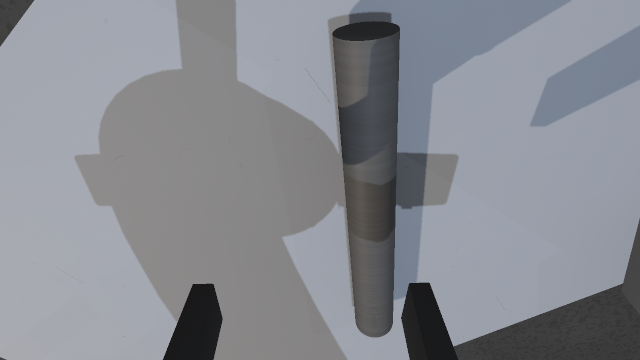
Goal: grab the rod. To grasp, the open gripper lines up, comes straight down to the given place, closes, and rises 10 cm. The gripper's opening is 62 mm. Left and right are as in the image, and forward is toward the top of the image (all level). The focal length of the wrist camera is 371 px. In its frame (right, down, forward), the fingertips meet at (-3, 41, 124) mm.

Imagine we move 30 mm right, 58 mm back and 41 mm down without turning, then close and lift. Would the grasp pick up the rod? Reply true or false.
false
